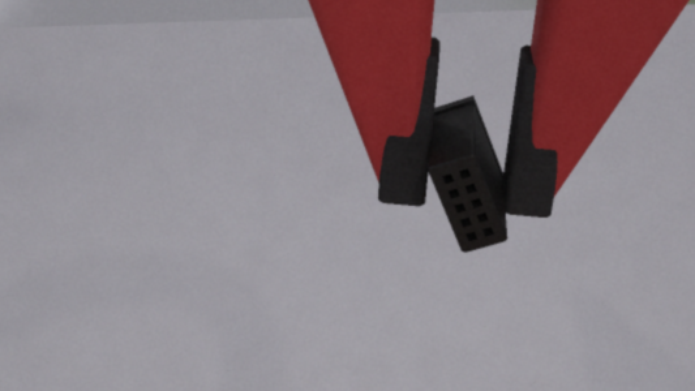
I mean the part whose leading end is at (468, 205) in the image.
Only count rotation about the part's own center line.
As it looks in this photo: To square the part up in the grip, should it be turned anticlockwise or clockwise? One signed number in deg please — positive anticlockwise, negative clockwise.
-25
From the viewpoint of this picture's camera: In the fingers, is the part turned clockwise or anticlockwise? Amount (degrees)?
25° anticlockwise
